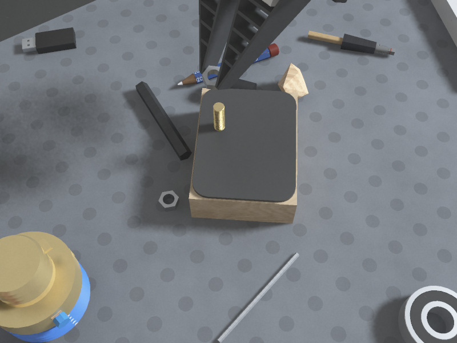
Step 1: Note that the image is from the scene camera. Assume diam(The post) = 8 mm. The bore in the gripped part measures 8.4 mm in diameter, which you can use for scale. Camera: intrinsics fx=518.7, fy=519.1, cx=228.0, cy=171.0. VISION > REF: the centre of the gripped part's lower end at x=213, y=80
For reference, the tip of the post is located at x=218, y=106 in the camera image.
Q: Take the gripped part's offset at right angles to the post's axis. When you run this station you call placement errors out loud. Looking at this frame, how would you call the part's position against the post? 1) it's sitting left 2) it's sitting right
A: 1

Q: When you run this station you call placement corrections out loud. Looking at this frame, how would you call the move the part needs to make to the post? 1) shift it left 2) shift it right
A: 2

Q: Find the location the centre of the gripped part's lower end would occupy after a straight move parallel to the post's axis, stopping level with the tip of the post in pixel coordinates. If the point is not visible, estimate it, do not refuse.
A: x=214, y=108

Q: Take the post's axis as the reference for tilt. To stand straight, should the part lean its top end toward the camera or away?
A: away

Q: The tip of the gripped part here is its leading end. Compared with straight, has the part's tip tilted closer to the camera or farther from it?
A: Farther from the camera.

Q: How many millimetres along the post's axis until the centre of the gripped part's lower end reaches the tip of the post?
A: 29.4 mm

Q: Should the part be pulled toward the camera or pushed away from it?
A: pushed

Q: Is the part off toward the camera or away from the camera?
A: toward the camera

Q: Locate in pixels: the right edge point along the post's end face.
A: x=224, y=106

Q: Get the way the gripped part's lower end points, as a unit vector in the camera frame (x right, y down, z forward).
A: [-0.07, 0.24, 0.97]

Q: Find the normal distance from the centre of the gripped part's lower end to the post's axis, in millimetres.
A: 3.1 mm
